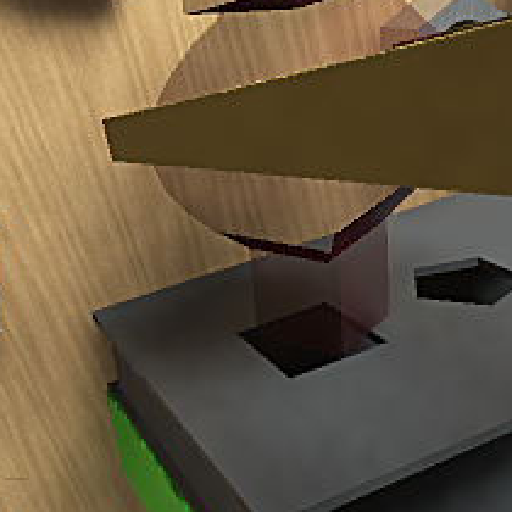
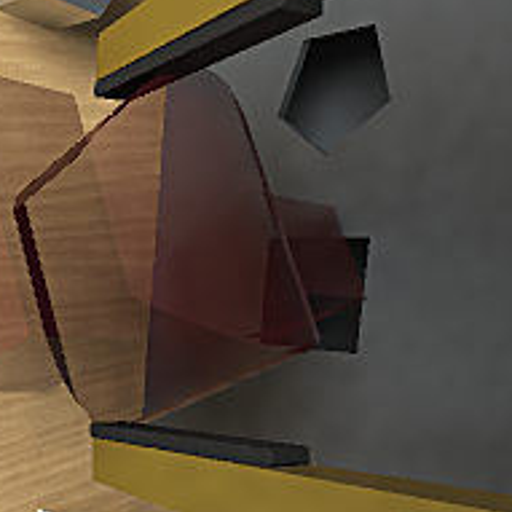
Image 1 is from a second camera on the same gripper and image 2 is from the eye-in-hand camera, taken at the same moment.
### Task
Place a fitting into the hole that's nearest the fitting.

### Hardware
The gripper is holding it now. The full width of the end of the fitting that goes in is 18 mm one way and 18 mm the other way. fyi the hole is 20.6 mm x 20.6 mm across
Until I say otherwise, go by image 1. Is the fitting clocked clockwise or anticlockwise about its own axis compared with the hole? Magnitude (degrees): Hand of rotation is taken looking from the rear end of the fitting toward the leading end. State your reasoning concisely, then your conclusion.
Across its leading end, its midline runs from [284, 316] to [365, 336]
Matched to the hole, that would run from [299, 309] to [350, 344]
So it's rolled about 28° anticlockwise
Answer: Anticlockwise, 28°

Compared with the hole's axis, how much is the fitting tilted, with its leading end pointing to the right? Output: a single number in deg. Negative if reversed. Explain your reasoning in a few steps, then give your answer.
Leading end at [323, 326]
50 mm back along its center line: [307, 64]
If it were straight, that would be at [295, 66]
The difference has a component of 12.1 px to the right
At about 6.07 px/mm, that's 12.1 / 6.07 = 2.0 mm
Its rear end leans asin(2.0 / 50) = 2° that way, so its leading end points to the left
Answer: -2

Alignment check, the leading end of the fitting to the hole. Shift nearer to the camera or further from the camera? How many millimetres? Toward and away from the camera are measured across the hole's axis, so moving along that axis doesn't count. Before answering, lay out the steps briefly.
Image 1: leading end at [323, 326], hole at [309, 337]
Image 2: leading end at [309, 275], hole at [311, 293]
Let g be the gap along the axis, d the offset away from image 1's camera, and s the offset to the right in image 1
s ≈ 2.9 mm
In image 1 it looks 1.9 mm out along the axis: 0.87 g + 0.49 d - 0.01 s = 1.9
In image 2 it looks -3.4 mm across the axis (down is positive): -0.51 d - 0.86 s = -3.4
Solving: g = 1.2 mm, d = 1.8 mm
Answer: Nearer, 1.8 mm

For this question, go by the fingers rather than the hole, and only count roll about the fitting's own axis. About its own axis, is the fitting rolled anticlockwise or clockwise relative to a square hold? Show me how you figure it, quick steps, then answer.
Across its leading end, its midline runs from [284, 316] to [365, 336]
Square in the fingers, that would run from [296, 310] to [353, 343]
So it's rolled about 22° anticlockwise
Answer: Anticlockwise
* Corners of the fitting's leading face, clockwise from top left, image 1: [260, 335], [307, 299], [386, 316], [342, 357]
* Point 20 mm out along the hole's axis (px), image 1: [297, 240]
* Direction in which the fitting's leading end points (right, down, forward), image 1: [0.14, 0.93, 0.34]
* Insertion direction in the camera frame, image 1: [0.18, 0.92, 0.34]
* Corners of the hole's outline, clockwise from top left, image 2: [269, 237], [370, 236], [356, 353], [259, 343]
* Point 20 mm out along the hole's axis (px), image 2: [241, 291]
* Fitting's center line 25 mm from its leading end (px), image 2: [222, 265]
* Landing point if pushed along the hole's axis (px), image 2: [313, 275]
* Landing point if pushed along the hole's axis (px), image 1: [324, 331]
